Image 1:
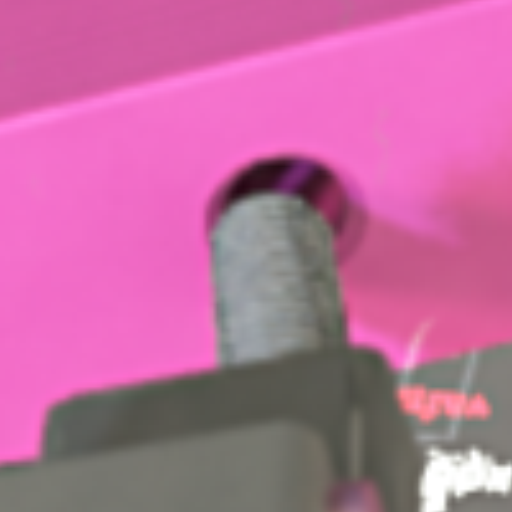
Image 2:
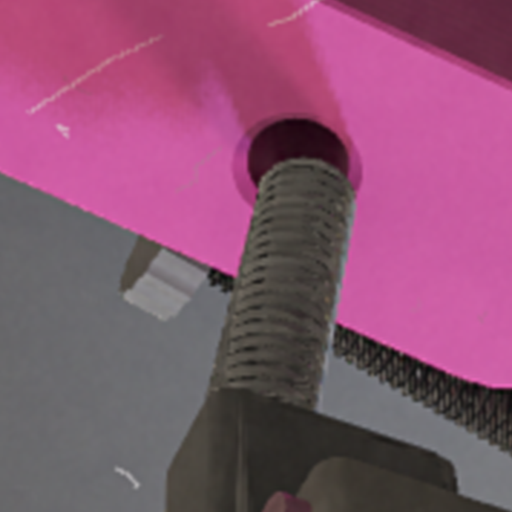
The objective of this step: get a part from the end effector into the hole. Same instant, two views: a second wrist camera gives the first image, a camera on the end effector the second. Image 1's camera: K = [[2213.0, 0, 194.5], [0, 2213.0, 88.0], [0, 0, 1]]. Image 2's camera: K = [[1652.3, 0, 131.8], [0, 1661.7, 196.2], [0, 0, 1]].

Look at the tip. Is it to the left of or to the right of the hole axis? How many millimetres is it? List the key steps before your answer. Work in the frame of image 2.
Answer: Tip at (308, 195), hole at (296, 170)
Gap along the axis ≈ 3.4 mm
Pushed straight in, it lands at (310, 178)
Its miss has a component of 14.4 px to the right
Scale that way ≈ 9.95 px/mm
Offset = 14.4 / 9.95 = 1.4 mm
Final answer: Right, 1.4 mm
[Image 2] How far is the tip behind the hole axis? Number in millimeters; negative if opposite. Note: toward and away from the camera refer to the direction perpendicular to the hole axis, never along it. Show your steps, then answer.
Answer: Image 2: tip at (308, 195), hole at (296, 170)
Image 1: tip at (270, 247), hole at (286, 219)
Let g be the gap along the axis, d the offset away from image 2's camera, and s the offset to the right in image 2
s ≈ 1.5 mm
In image 2 it looks 2.3 mm out along the axis: 0.5 g + 0.86 d - 0.01 s = 2.3
In image 1 it looks 1.9 mm out along the axis: 0.58 g - 0.74 d + 0.33 s = 1.9
Solving: g = 3.4 mm, d = 0.7 mm
Final answer: 0.7
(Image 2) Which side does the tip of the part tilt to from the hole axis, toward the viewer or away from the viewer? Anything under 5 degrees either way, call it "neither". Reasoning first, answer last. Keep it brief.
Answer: If it were straight, the part would be seen about 31° from end-on
It's seen about 39° from end-on
Its rear end leans 39 - 31 = 8° away from the viewer, so its tip points toward the viewer
Final answer: Toward
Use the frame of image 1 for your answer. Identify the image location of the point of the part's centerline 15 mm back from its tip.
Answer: (283, 344)
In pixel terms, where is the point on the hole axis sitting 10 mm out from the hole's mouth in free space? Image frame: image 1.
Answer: (299, 296)
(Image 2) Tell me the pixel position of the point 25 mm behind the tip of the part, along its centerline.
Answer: (269, 371)
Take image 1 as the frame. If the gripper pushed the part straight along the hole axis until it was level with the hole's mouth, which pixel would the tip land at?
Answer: (266, 222)
